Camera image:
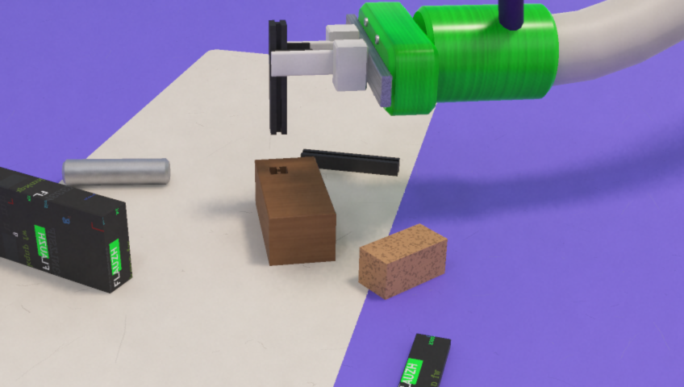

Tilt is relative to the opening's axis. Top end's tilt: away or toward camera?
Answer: toward
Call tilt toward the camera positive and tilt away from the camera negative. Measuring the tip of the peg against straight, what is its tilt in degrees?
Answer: -3°
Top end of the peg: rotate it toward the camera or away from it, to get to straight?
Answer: Away
